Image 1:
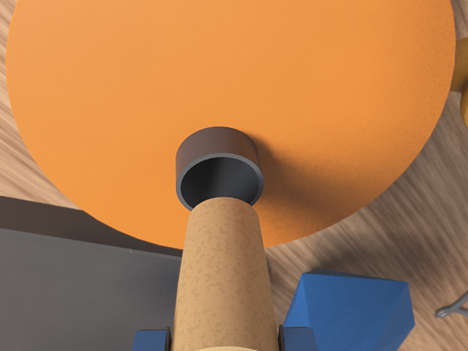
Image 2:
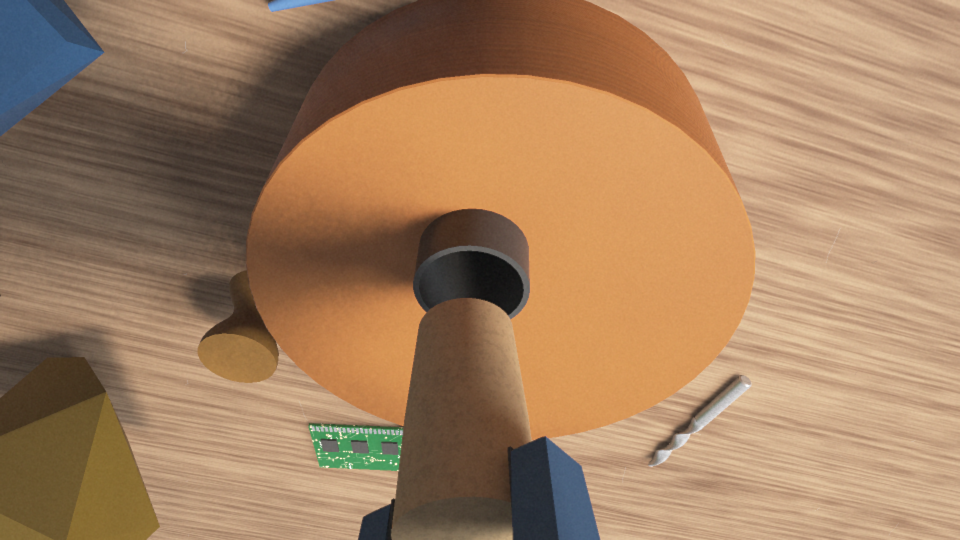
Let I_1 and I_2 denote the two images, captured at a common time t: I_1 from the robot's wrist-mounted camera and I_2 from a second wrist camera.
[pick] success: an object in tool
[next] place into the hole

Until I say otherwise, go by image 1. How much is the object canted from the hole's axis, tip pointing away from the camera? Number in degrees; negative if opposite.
0.7
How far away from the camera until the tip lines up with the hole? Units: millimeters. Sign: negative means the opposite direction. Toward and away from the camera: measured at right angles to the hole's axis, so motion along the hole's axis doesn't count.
-1
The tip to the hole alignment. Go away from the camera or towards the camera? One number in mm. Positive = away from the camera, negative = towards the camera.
-1
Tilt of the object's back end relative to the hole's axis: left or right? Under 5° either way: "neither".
neither
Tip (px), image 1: (223,222)
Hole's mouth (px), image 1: (220,187)
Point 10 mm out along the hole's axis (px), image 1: (222,211)
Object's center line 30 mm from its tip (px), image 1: (224,315)
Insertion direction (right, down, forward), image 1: [-0.09, -0.66, 0.75]
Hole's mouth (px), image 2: (471,289)
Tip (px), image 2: (465,332)
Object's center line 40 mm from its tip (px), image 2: (467,508)
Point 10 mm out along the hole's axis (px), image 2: (469,322)
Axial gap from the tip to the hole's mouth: 14 mm
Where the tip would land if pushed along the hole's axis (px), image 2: (468,287)
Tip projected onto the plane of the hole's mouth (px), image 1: (220,190)
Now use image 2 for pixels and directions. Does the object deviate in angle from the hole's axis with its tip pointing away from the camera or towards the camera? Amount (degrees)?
Away, 2.2°
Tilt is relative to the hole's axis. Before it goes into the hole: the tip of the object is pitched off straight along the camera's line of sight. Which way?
Away from the lens
